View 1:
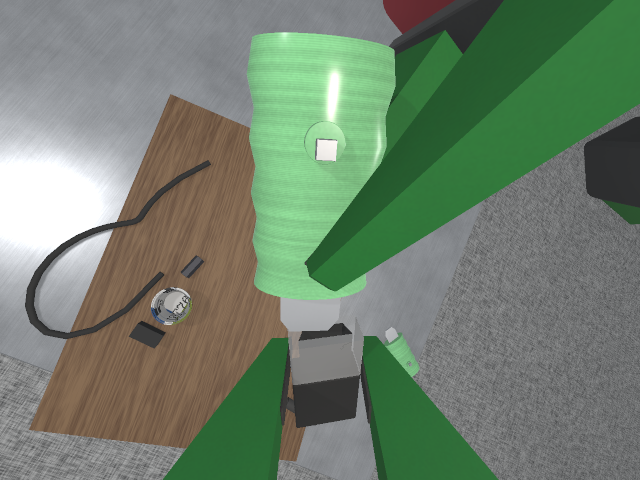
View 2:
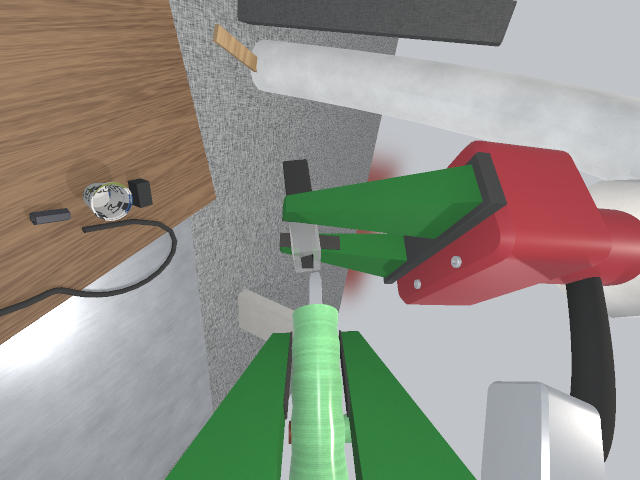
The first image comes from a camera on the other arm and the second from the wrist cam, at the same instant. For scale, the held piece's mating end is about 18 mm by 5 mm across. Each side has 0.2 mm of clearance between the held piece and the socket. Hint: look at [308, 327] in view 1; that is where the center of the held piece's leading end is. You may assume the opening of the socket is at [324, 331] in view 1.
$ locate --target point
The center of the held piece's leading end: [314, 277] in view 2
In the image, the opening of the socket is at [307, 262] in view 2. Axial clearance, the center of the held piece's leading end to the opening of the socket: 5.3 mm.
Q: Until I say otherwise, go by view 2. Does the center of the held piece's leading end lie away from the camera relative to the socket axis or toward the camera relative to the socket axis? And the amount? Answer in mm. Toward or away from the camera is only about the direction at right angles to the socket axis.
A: Away, 6 mm
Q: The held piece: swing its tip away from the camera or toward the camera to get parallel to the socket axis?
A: Toward
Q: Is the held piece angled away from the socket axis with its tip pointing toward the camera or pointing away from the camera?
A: Away
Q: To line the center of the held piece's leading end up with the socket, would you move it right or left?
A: Left
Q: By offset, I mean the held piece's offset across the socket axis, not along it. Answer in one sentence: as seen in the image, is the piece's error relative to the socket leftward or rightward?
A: Its error is rightward.
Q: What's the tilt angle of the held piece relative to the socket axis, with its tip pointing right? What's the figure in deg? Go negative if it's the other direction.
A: 6
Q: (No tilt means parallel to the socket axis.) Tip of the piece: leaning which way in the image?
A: Right
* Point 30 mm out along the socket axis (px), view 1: [324, 258]
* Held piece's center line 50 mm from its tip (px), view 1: [317, 170]
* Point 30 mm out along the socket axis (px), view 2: [316, 332]
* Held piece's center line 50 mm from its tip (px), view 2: [316, 405]
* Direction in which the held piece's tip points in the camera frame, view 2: [-0.03, -0.87, 0.49]
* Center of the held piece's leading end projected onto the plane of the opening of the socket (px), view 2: [312, 265]
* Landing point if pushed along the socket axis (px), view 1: [309, 338]
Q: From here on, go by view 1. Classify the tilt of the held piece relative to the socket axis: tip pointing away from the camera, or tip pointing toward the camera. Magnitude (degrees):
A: Toward, 7 deg
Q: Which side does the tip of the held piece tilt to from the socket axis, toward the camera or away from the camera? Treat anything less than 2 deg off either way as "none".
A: Toward
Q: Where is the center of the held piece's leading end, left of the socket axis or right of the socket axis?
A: Left
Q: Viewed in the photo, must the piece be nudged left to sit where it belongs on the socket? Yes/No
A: No
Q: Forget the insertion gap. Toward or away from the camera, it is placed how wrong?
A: Too much toward the camera
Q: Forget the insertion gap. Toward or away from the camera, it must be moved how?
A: Away from the camera
